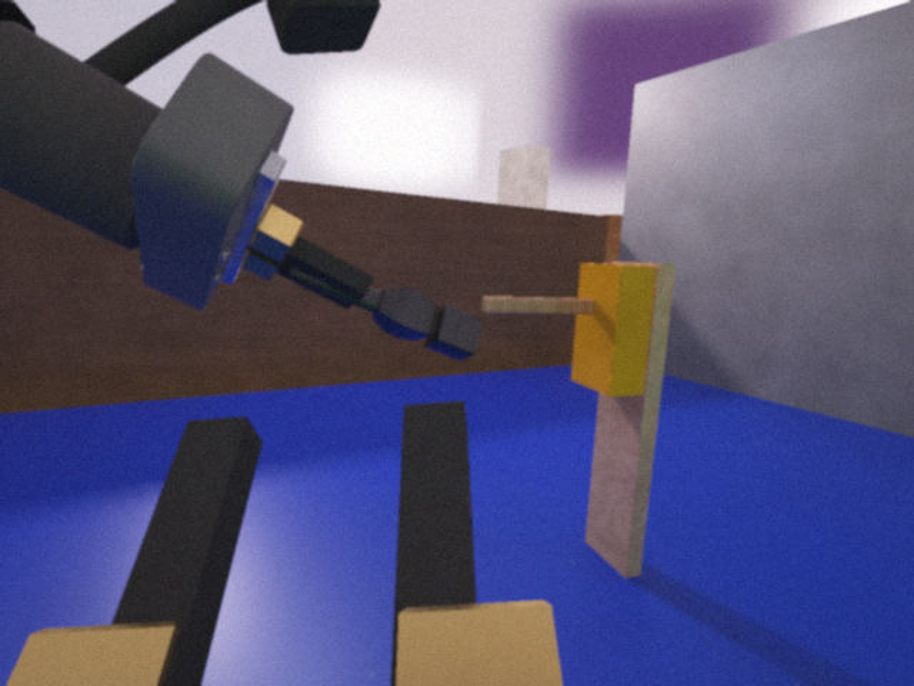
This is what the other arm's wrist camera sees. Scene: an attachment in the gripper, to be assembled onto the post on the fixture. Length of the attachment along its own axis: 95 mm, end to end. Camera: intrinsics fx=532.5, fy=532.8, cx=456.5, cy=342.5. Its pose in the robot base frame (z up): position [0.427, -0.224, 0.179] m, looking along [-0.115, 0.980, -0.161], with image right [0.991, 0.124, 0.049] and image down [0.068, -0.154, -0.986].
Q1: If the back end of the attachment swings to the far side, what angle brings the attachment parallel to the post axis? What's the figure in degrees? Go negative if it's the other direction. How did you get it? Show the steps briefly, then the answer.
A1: If it were straight, the attachment would be seen about 69° from end-on
It's seen about 65° from end-on
Its back end leans 69 - 65 = 4° to the near side, so its leading end points to the far side
Final answer: +4

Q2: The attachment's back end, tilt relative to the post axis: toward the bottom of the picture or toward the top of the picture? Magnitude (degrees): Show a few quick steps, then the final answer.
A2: Leading end at x=471, y=340
50 mm back along its center line: x=383, y=304
If it were straight, that would be at x=375, y=341
The difference has a component of 36.7 px toward the top of the picture
At about 2.07 px/mm, that's 36.7 / 2.07 = 17.7 mm
Its back end leans asin(17.7 / 50) = 21° that way, so its leading end points toward the bottom of the picture
Final answer: Up, 21 degrees

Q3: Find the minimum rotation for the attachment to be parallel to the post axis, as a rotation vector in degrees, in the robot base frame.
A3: [10, -19, -2]

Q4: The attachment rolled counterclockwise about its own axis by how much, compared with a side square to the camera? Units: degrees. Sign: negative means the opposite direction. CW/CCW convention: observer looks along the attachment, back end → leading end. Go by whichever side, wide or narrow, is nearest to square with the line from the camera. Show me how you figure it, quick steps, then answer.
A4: Across its leading end, its midline runs from x=467, y=358 to x=474, y=323
Square to the camera, that would run from x=463, y=358 to x=478, y=322
So it's rolled about 24° counterclockwise
Final answer: +24

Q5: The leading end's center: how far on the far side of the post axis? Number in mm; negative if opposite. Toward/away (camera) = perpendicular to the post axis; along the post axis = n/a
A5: +2.8

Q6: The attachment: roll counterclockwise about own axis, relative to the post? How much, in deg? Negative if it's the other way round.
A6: +24

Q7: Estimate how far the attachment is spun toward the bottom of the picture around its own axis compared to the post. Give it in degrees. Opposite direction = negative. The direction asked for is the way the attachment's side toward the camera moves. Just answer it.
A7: -24

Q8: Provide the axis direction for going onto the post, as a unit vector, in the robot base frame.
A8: [0.89, 0.45, 0.00]

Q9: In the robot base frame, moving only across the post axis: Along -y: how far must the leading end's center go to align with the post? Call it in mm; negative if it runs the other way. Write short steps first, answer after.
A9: Move toward the bottom of the picture ≈ -18.5 mm, along [0.06, -0.12, -0.99]
Move to the far side ≈ -2.8 mm, along [-0.45, 0.88, -0.13]
y: -18.5 × -0.12 + -2.8 × 0.88 = -0.2 mm
Final answer: +0.2

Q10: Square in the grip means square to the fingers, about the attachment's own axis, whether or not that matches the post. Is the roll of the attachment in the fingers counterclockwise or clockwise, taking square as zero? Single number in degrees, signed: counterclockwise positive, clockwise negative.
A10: +3

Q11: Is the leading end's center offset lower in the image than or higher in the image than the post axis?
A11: Lower

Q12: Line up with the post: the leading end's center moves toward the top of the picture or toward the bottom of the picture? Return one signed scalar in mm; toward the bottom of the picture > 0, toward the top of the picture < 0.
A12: -18.5
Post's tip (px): x=482, y=304
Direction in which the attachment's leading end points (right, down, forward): [0.85, 0.34, 0.40]
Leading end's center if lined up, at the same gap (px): x=473, y=304
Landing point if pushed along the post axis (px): x=480, y=340
